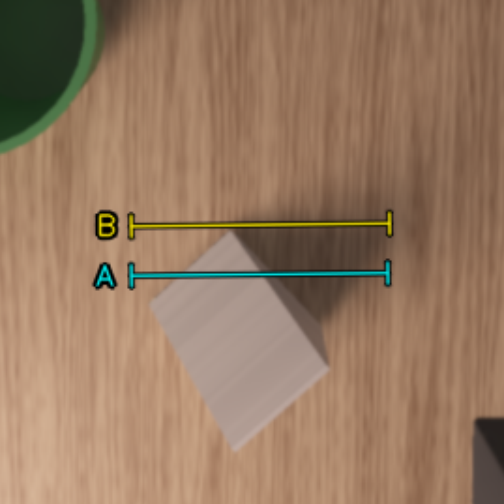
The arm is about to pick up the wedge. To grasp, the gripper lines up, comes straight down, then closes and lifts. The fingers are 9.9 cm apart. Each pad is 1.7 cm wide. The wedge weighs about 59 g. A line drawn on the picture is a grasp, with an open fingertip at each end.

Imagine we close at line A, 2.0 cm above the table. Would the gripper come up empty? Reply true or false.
true
